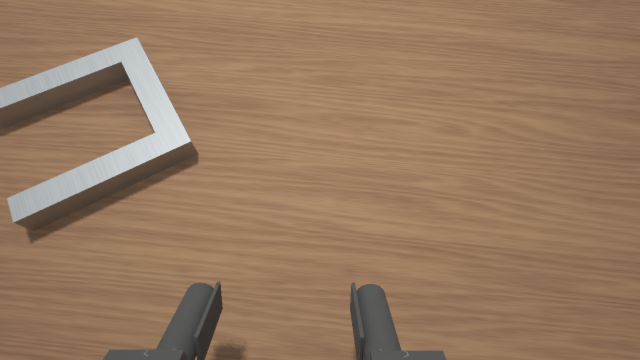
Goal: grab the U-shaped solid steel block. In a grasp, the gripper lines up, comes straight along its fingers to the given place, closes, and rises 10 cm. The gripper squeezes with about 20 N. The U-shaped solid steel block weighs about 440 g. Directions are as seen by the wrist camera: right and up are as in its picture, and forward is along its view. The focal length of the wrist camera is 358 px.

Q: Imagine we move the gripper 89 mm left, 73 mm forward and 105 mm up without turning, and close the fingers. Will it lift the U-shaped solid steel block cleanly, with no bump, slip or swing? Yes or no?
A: No

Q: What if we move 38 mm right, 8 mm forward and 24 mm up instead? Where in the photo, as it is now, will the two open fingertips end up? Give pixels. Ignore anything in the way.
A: [317, 232] and [438, 233]
